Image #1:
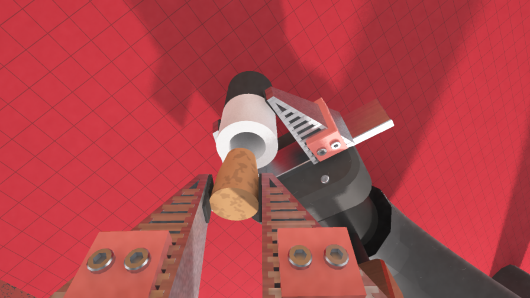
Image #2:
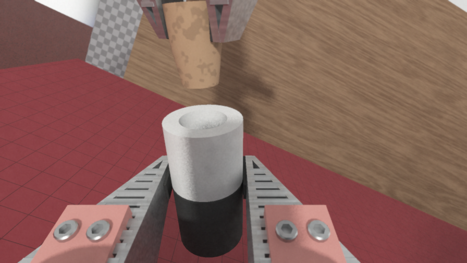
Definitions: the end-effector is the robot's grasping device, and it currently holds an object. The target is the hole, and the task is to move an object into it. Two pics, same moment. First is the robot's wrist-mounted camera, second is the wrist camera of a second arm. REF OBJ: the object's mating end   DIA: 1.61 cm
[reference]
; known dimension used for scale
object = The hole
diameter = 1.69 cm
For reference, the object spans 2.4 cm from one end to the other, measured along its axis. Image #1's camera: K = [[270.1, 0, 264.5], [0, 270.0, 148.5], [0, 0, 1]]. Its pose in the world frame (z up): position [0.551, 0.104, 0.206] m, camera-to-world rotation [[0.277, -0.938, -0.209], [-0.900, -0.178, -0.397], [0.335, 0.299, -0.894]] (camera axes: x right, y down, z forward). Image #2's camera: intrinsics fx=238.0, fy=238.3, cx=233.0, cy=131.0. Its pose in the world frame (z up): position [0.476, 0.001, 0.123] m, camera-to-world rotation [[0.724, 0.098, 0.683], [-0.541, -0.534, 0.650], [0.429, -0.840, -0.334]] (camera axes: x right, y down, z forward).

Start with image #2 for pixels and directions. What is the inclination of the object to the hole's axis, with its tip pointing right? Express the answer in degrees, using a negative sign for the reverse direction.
2

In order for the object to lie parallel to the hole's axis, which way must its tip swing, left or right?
Left

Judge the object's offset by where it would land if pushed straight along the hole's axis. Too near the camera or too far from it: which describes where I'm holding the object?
Too far from it.

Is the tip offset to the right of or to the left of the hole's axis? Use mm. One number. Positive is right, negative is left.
0
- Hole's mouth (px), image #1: [247, 147]
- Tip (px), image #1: [241, 159]
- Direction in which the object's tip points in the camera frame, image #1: [0.03, -0.62, 0.79]
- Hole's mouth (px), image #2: [203, 118]
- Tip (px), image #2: [200, 83]
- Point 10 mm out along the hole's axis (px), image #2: [200, 91]
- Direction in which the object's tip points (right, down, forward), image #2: [0.05, 0.90, 0.43]
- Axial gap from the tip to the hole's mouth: 12 mm
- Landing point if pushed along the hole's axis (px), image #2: [203, 115]
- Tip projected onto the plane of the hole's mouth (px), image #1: [242, 142]

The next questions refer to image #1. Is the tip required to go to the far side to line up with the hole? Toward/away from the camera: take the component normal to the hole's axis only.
Yes

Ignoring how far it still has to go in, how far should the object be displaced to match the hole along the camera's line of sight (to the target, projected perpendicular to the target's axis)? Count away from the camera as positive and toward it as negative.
+2 mm
